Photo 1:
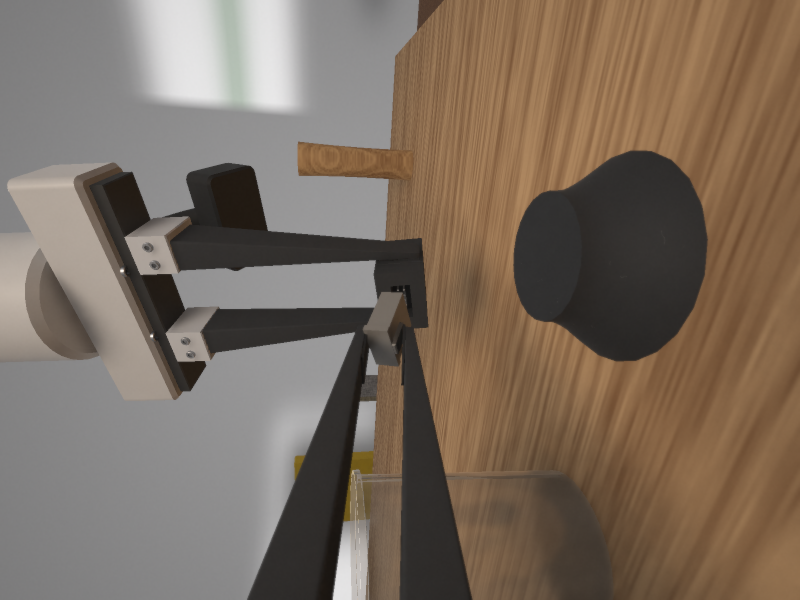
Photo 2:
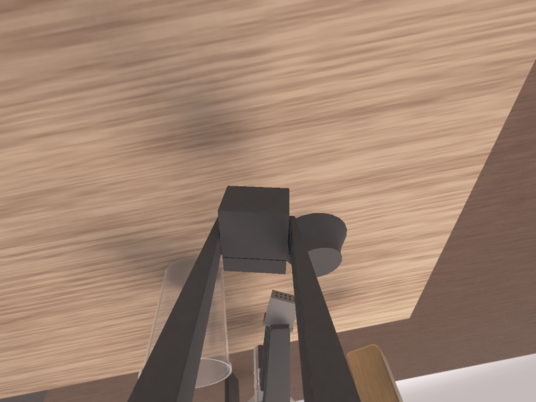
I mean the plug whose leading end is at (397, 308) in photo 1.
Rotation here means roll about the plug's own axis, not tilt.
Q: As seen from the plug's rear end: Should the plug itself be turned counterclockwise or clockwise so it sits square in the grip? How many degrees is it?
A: Clockwise, 14 degrees
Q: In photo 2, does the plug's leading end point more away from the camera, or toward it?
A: Toward
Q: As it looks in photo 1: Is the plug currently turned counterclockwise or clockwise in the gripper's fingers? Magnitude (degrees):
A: Counterclockwise, 14 degrees
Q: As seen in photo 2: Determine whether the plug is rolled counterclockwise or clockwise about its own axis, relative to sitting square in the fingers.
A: Clockwise
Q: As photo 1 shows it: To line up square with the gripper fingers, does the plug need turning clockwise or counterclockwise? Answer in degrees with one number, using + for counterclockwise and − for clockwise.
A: -14
